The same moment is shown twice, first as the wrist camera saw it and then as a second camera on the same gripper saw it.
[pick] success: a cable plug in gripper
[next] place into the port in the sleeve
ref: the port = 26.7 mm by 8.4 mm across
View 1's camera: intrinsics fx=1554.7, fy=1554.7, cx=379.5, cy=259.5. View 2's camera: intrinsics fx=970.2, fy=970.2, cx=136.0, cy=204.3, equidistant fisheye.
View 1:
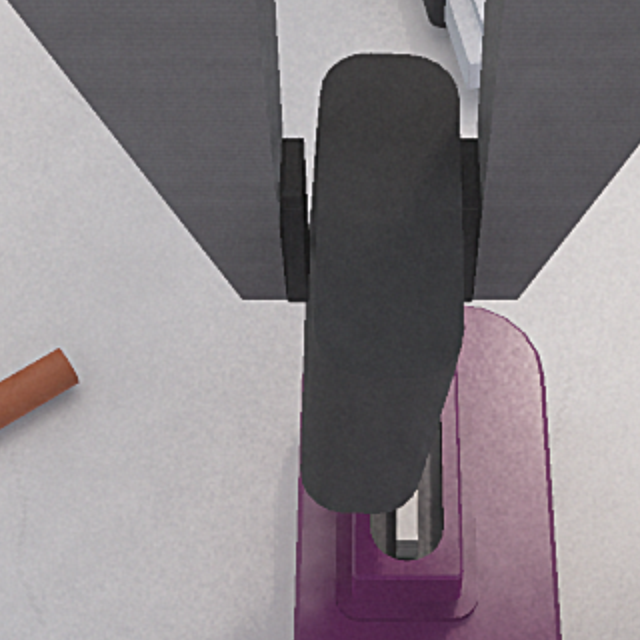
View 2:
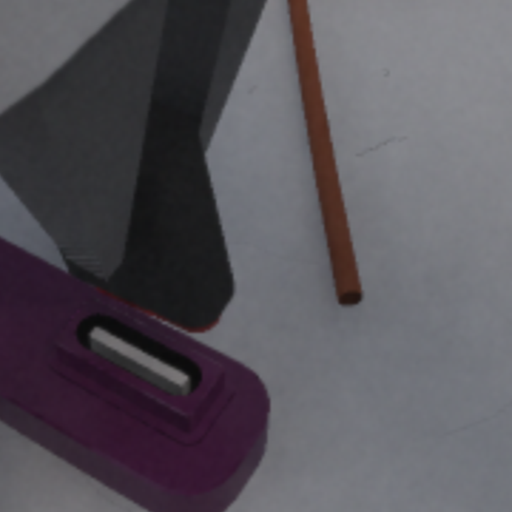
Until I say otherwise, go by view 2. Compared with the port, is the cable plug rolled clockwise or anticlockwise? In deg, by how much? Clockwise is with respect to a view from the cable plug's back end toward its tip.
0°

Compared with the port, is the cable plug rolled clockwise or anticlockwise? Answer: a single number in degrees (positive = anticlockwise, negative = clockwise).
0

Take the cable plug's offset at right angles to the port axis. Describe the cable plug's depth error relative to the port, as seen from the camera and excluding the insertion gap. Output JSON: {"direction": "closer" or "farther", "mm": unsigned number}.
{"direction": "farther", "mm": 3.5}

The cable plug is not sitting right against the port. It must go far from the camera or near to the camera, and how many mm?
Near to the camera, by 3.5 mm.

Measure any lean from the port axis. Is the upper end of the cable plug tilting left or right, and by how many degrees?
Left, 8 degrees

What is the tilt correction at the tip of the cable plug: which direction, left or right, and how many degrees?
Left, 8°

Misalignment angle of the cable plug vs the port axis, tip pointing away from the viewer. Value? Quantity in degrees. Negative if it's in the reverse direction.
-1

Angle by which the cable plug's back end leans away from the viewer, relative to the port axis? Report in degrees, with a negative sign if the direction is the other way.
+1

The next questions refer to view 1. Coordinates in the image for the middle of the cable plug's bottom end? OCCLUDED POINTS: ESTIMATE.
(357, 392)

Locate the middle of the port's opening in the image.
(406, 453)

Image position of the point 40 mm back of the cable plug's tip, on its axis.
(385, 230)

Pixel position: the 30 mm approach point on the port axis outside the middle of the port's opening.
(410, 324)

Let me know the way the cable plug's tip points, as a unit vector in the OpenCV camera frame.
[-0.07, 0.43, 0.90]

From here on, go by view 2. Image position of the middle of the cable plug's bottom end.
(155, 296)

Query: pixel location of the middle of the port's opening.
(137, 353)

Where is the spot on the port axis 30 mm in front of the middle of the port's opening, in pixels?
(124, 256)

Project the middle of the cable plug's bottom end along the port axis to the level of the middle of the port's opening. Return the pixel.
(159, 335)

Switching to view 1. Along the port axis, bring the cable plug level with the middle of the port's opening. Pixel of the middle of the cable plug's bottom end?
(359, 443)

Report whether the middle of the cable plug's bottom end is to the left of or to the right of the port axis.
left

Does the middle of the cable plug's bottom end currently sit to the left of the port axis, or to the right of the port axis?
left
